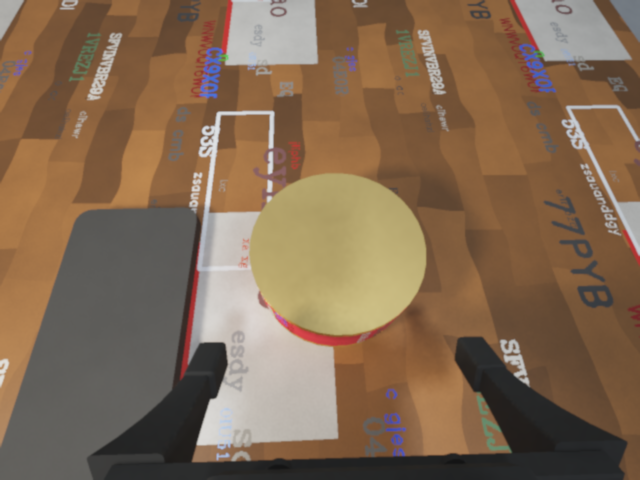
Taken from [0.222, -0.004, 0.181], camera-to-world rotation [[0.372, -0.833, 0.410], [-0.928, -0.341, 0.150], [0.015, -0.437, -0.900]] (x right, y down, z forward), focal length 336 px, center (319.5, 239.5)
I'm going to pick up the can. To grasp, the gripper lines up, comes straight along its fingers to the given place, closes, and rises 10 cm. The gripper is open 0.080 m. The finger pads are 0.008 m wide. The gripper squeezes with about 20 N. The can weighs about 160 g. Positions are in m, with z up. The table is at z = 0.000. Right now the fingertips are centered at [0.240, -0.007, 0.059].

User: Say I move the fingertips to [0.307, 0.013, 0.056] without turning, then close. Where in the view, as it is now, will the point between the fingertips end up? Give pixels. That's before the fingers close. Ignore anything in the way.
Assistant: [350, 190]

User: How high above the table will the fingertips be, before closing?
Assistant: 0.056 m

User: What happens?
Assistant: The fingers miss it, and close on air.
